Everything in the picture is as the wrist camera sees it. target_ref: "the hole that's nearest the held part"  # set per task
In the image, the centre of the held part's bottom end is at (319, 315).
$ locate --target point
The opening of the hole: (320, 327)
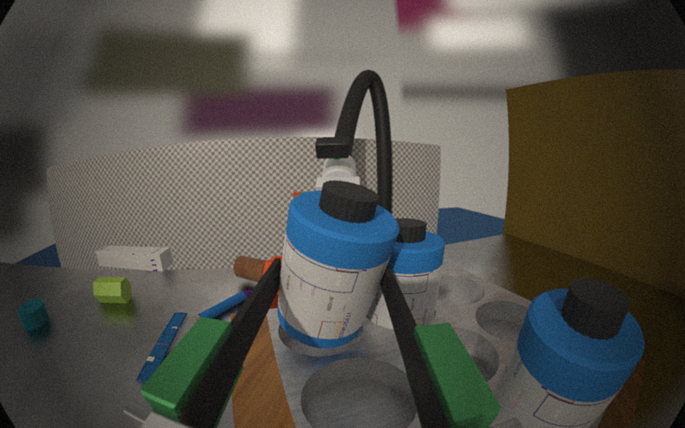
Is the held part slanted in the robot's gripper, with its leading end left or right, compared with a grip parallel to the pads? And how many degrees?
Left, 13°
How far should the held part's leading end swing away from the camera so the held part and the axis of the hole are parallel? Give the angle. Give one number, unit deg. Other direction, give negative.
-14
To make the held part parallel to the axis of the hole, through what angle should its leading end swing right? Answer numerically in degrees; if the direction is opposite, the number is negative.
11
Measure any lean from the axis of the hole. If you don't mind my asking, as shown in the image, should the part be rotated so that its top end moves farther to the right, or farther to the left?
Its top end should move 11° farther to the left.
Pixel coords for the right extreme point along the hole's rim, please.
(362, 324)
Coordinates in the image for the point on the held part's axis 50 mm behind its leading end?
(333, 262)
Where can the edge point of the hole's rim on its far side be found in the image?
(319, 305)
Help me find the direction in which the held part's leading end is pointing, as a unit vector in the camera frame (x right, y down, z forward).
[-0.22, 0.90, 0.39]
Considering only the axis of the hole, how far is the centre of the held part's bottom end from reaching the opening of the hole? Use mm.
11.7 mm
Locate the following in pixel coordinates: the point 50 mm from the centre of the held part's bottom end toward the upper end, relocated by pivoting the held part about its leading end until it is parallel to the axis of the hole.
(317, 253)
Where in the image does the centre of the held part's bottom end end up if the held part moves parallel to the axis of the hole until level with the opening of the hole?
(320, 327)
